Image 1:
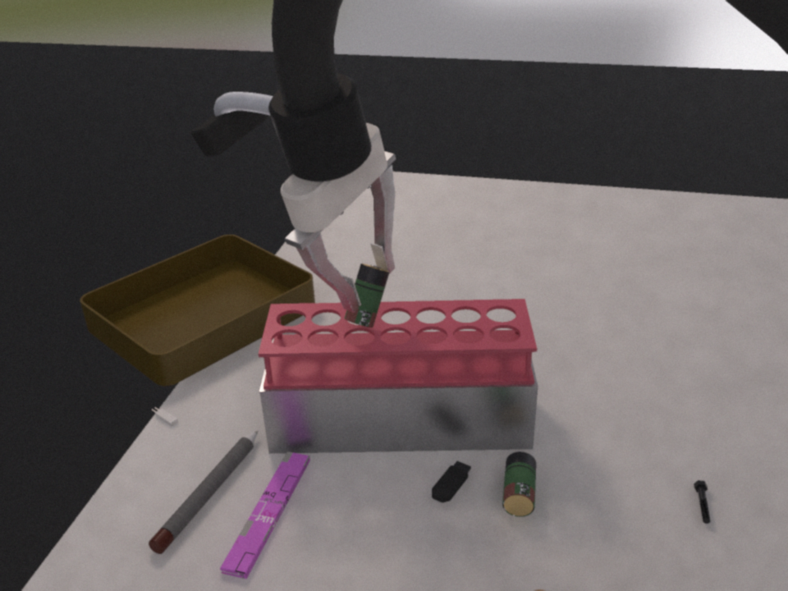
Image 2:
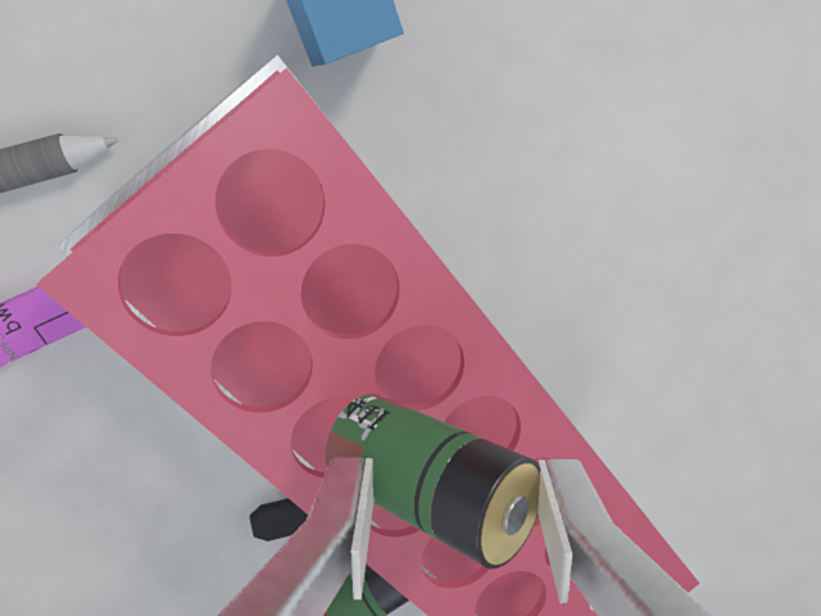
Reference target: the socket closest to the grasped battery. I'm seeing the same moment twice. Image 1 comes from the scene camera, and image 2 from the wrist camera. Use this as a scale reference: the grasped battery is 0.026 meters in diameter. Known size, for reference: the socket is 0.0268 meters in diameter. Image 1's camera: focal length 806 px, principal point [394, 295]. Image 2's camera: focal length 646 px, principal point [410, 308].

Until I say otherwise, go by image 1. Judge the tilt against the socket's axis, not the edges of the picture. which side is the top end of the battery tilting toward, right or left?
right
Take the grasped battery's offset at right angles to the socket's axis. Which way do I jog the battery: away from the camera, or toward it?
toward
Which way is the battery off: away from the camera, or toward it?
away
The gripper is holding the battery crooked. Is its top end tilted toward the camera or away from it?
away
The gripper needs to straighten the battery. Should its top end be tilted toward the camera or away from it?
toward
